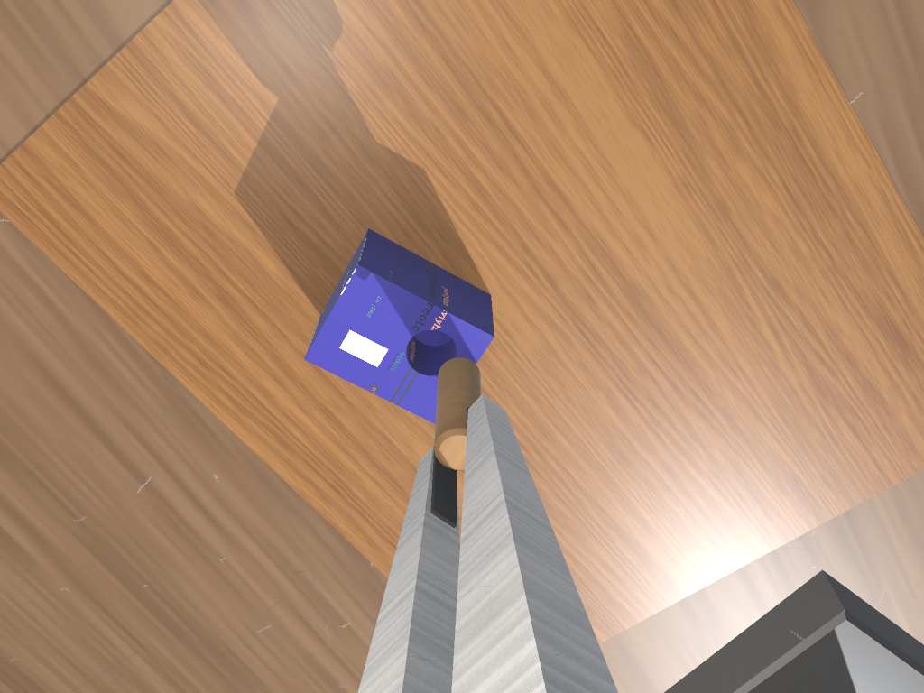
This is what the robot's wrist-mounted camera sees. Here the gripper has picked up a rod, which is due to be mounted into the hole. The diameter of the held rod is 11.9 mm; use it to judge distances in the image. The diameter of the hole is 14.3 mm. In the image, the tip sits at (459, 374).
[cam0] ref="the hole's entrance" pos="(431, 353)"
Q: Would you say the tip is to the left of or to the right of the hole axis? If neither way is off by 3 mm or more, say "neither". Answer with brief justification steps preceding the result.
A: Tip at (459, 374), hole at (431, 353)
Gap along the axis ≈ 0.2 mm
Pushed straight in, it lands at (459, 374)
Its miss has a component of 28.4 px to the right
Scale that way ≈ 3.62 px/mm
Offset = 28.4 / 3.62 = 7.8 mm
So: Right

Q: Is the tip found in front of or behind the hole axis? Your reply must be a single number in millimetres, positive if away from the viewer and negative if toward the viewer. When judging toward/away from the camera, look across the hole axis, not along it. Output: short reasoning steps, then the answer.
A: Tip at (459, 374), hole at (431, 353)
Gap along the axis ≈ 0.2 mm
Pushed straight in, it lands at (459, 374)
Its miss has a component of 20.0 px away from the viewer
Scale that way ≈ 3.2 px/mm
Offset = 20.0 / 3.2 = 6.2 mm
So: 6.2
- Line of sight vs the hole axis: 27°
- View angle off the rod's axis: 28°
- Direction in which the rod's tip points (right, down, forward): [0.00, -0.45, 0.89]
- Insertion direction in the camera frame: [0.00, -0.45, 0.89]
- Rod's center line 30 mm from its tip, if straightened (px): (459, 432)
